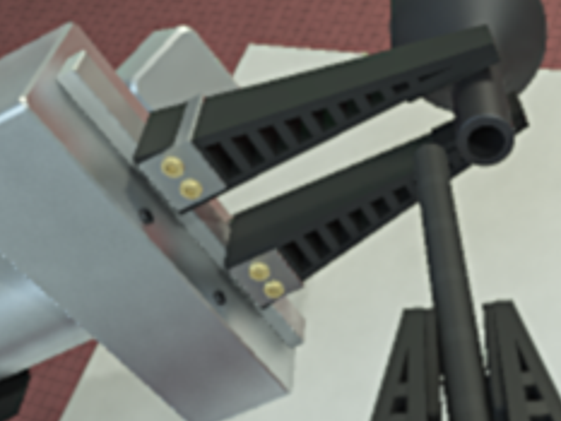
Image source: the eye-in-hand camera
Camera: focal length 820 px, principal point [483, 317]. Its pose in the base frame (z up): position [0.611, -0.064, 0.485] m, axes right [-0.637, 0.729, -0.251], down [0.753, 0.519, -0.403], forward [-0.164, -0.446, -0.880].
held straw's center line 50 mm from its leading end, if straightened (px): [437, 286]
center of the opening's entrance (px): [486, 142]
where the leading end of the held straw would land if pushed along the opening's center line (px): [428, 137]
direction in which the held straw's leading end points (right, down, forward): [-0.13, -0.67, 0.73]

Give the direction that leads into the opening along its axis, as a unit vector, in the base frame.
[-0.57, -0.74, -0.36]
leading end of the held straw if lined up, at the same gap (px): [489, 163]

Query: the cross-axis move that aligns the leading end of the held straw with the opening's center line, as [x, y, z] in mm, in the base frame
[-9.2, 10.2, -6.1]
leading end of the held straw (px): [430, 158]

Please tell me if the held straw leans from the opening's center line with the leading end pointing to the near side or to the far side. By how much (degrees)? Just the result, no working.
near side, 1°
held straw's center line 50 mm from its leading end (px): [450, 288]

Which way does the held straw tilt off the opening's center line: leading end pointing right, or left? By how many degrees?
left, 3°

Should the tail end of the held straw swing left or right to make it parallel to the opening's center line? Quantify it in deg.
left, 3°
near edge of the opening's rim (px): [484, 124]

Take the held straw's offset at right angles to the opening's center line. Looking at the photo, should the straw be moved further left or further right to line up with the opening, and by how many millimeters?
Further right, 14.7 mm

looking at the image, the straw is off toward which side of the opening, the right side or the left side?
the left side

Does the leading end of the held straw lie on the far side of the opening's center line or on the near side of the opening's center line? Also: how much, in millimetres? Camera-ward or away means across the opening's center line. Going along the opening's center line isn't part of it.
near side, 3.3 mm

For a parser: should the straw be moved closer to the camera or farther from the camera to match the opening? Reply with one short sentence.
It should be moved farther from the camera.
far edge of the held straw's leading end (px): [432, 172]
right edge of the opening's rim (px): [505, 139]
